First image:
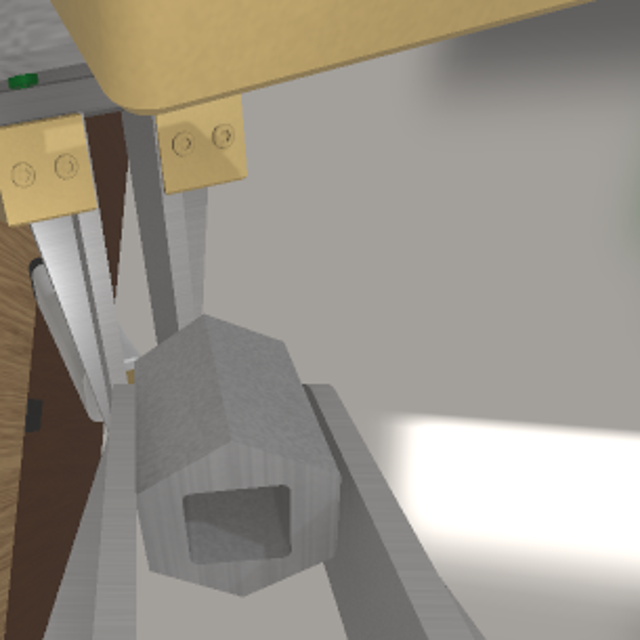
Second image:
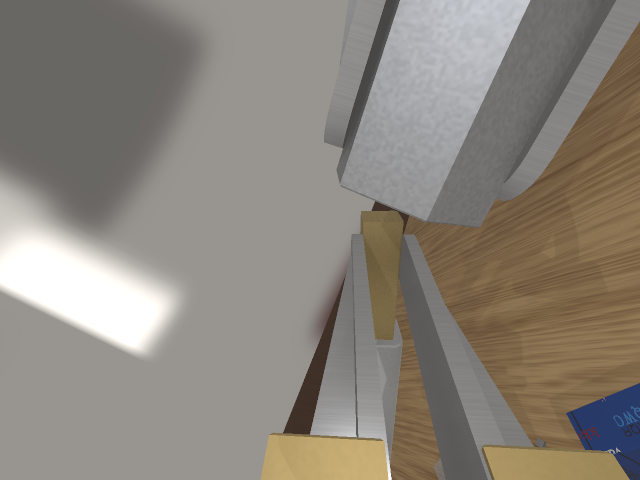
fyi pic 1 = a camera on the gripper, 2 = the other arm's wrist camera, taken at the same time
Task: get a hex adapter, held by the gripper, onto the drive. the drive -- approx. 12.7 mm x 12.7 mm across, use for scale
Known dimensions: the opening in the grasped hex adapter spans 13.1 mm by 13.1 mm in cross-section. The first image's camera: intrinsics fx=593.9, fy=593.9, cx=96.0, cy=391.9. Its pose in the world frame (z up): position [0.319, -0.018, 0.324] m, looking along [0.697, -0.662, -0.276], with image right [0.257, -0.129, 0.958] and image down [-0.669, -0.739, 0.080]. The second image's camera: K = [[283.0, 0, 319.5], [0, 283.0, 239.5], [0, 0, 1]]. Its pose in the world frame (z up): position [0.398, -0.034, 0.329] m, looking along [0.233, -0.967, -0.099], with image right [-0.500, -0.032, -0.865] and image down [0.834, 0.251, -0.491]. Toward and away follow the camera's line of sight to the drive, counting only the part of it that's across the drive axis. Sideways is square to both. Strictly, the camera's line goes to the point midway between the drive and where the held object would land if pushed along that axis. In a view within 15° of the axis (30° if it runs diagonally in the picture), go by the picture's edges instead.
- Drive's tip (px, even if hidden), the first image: [175, 495]
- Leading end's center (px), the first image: [210, 386]
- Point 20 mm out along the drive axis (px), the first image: [212, 559]
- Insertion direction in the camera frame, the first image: [-0.26, -0.52, 0.82]
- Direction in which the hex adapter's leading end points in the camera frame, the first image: [0.05, -0.56, 0.83]
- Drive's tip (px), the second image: [381, 216]
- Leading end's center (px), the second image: [400, 197]
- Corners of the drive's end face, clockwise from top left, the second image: [360, 210], [396, 210], [404, 221], [363, 221]
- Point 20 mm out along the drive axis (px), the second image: [384, 153]
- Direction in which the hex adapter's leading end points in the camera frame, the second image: [-0.28, 0.88, 0.38]
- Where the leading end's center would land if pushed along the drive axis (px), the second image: [394, 271]
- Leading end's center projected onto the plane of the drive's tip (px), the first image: [177, 345]
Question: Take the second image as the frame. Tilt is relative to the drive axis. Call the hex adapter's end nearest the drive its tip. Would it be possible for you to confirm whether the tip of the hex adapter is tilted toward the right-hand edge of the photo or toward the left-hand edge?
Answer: It is tilted toward the left-hand edge.
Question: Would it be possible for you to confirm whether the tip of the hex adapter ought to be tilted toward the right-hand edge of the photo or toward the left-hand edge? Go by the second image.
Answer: It ought to be tilted toward the right-hand edge.
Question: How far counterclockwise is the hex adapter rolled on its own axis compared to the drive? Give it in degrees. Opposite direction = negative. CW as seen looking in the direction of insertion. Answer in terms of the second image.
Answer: +4
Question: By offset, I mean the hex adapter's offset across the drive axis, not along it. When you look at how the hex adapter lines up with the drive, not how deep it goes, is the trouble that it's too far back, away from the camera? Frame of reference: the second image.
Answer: No
